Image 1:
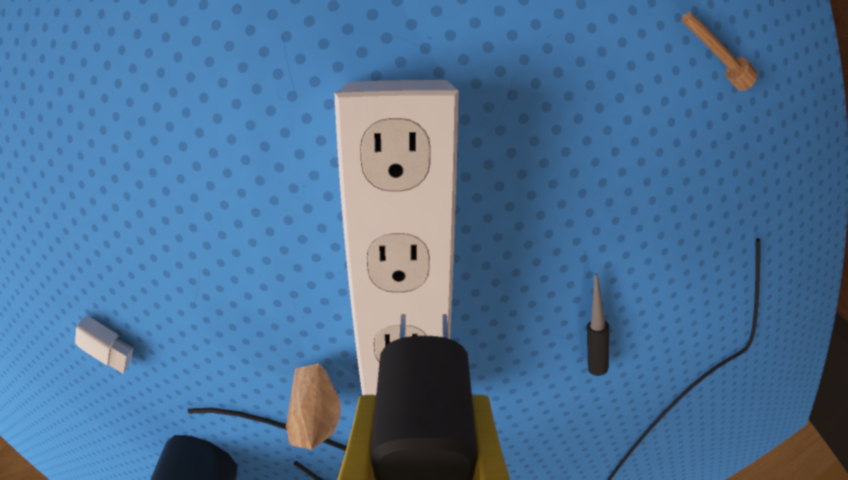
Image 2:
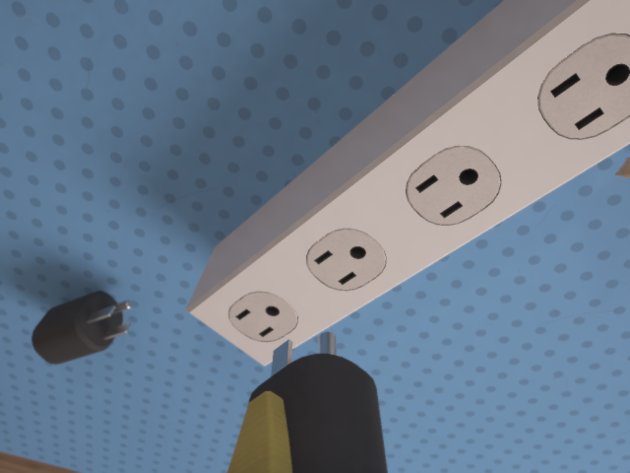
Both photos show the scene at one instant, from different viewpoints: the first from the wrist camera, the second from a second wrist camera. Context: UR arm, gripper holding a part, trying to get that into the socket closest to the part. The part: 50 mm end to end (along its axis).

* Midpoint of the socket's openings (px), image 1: (398, 263)
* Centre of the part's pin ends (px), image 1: (423, 331)
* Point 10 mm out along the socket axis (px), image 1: (398, 276)
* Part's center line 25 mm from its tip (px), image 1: (423, 394)
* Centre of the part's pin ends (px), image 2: (312, 347)
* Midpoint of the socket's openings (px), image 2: (345, 261)
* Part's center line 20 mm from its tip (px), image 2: (311, 408)
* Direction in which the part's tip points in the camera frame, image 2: [0.00, -0.55, 0.84]
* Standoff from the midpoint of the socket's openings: 45.8 mm
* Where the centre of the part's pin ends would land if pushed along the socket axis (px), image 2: (327, 248)
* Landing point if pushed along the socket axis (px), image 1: (418, 261)
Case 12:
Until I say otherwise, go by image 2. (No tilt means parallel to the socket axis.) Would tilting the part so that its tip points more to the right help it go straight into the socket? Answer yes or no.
yes
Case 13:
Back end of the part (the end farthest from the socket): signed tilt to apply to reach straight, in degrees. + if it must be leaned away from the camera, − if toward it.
3°
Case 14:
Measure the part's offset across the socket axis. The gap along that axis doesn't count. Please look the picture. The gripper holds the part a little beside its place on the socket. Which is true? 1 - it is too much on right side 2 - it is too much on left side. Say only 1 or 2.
2
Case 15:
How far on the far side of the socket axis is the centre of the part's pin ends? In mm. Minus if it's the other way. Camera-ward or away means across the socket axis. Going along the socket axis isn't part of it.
-4.6
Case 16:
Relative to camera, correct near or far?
Far
